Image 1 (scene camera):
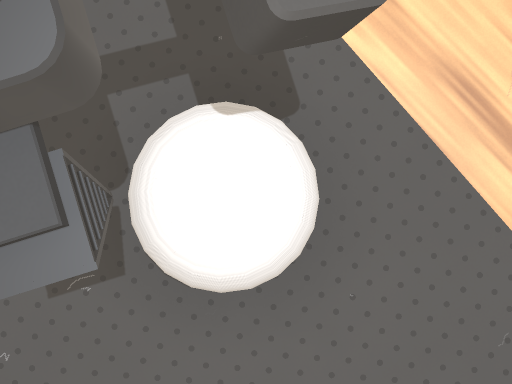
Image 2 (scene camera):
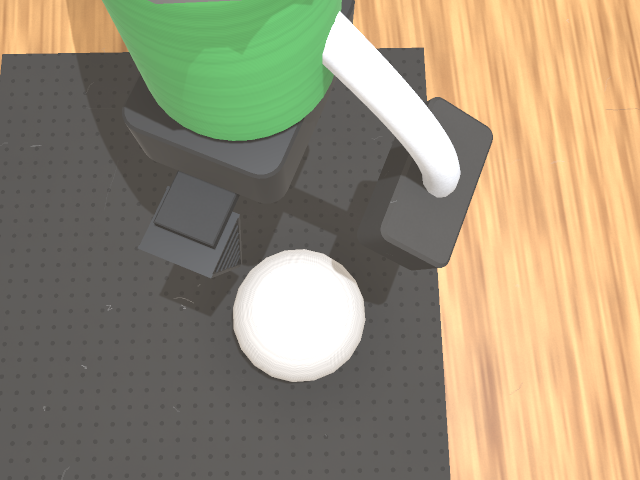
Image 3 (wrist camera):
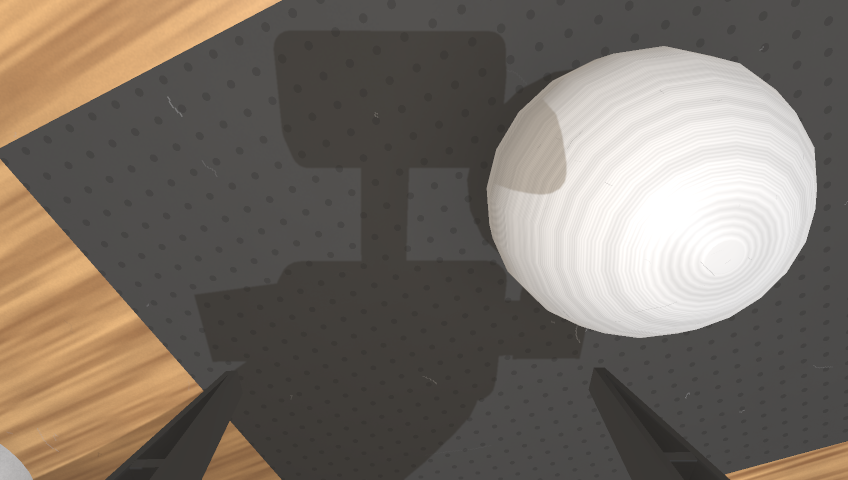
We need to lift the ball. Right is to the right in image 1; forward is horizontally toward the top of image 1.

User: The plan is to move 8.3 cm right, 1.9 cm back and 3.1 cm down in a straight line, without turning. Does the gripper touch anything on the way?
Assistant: Yes.
